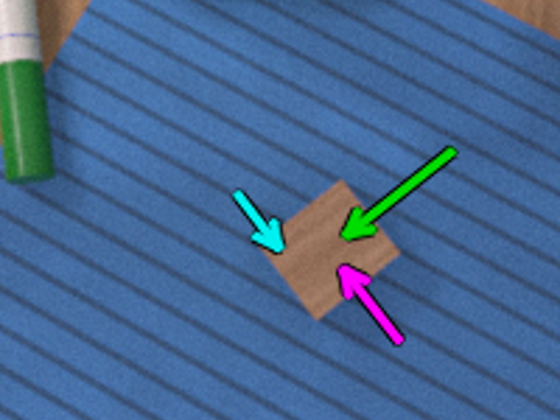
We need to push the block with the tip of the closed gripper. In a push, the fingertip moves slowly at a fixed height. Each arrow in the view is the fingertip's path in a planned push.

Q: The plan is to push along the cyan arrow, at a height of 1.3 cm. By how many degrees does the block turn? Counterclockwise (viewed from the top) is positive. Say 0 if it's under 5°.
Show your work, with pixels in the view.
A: The push goes from (238, 194) to (278, 247).
In the view, it goes mostly down.
The center of mass is at (328, 250).
The push's line passes left of the center of mass.
Pushing down, left of the center of mass, turns it counterclockwise.
Answer: 22
